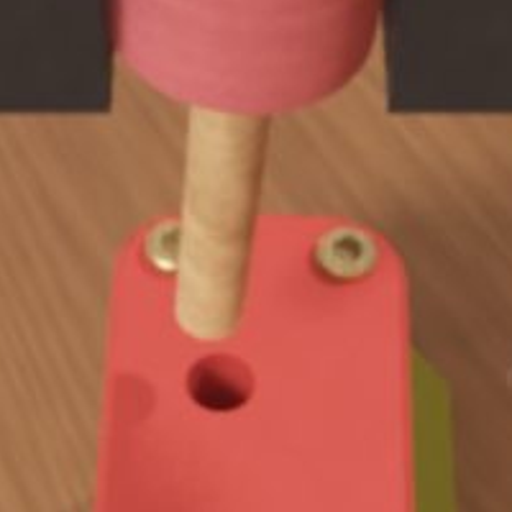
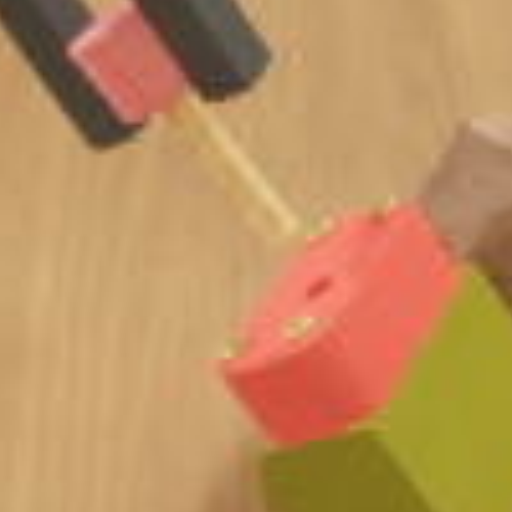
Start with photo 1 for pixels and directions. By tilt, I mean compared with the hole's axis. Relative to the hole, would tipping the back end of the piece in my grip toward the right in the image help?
No

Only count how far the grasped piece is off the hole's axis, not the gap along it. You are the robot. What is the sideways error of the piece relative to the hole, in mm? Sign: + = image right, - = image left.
-1 mm

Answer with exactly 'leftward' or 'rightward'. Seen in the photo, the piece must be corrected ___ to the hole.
rightward
